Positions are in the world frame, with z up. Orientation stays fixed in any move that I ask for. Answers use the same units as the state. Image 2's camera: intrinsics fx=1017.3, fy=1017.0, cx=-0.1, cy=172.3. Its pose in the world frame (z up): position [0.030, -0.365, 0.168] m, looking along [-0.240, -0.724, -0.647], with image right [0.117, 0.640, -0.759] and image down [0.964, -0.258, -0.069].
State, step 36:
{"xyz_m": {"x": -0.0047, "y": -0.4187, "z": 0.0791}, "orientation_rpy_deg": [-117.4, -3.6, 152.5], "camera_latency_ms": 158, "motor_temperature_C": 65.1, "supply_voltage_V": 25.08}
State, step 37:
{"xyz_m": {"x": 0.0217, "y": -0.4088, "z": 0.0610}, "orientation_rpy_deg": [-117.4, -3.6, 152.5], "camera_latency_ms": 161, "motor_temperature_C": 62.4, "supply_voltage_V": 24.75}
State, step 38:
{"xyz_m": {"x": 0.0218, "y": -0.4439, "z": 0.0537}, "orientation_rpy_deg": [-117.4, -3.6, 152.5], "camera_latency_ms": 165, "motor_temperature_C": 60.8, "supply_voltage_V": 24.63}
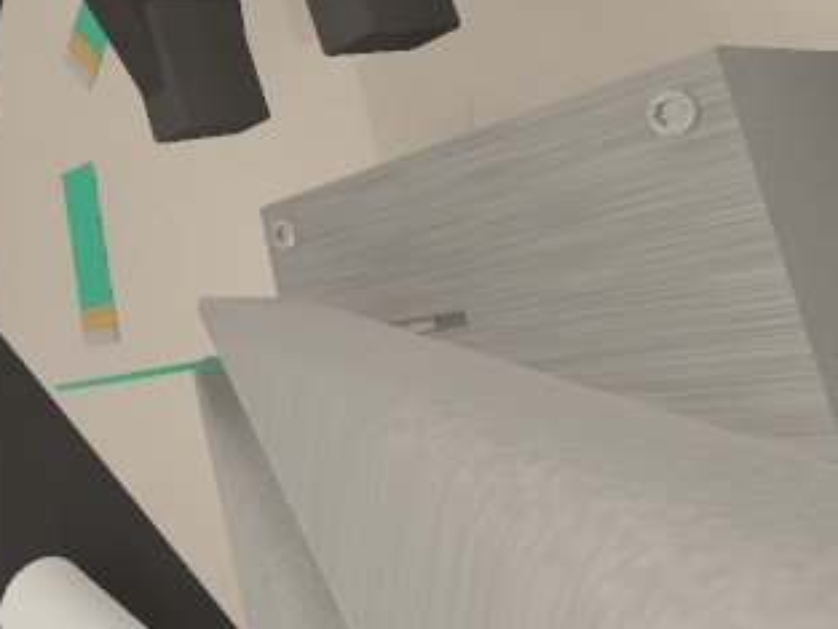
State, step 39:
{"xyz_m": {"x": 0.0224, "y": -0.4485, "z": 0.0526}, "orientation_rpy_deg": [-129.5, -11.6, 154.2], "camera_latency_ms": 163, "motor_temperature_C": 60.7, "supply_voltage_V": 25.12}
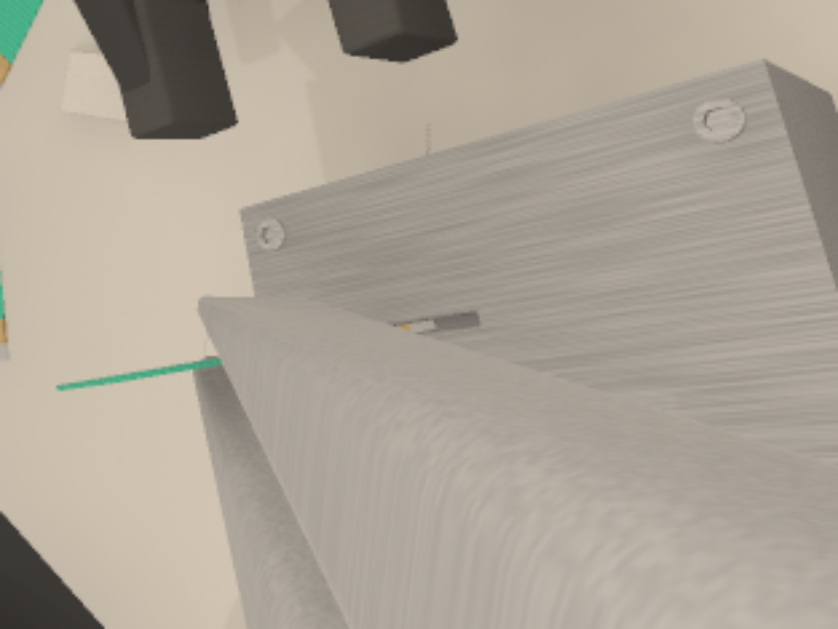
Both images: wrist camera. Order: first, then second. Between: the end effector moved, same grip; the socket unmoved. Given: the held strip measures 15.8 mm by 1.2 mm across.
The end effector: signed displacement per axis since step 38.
{"x": 0.0006, "y": -0.0046, "z": -0.0011}
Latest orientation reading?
[-129.5, -11.6, 154.2]
